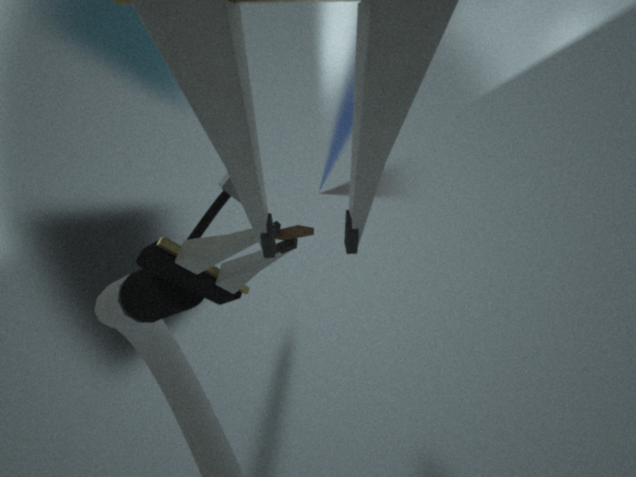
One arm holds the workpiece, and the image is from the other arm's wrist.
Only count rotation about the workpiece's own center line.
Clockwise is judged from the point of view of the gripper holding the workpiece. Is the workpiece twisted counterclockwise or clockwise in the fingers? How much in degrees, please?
26 degrees clockwise
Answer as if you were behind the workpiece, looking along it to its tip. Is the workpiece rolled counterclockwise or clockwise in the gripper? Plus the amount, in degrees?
26 degrees clockwise
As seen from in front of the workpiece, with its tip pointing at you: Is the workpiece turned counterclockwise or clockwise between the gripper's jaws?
counterclockwise
